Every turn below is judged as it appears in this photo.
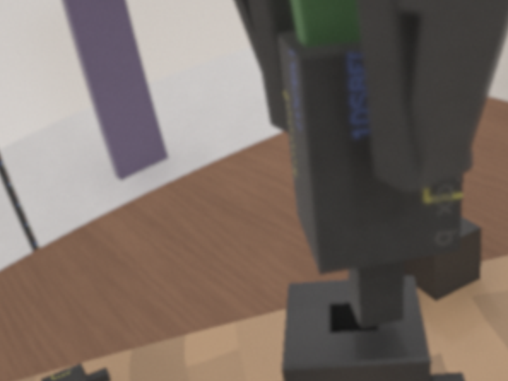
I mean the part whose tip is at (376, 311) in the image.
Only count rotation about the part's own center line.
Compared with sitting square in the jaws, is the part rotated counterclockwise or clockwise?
Clockwise
